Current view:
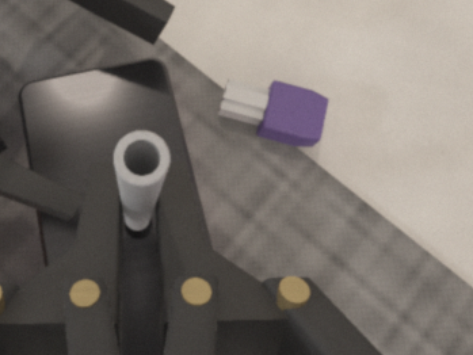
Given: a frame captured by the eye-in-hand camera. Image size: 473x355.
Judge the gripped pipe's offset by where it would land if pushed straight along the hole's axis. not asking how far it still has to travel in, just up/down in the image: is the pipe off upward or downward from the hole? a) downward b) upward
b

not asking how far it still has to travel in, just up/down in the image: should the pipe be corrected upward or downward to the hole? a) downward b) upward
a

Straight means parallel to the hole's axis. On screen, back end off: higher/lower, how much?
Lower, 3°

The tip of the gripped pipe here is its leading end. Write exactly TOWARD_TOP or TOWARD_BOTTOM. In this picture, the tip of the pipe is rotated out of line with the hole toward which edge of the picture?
TOWARD_TOP
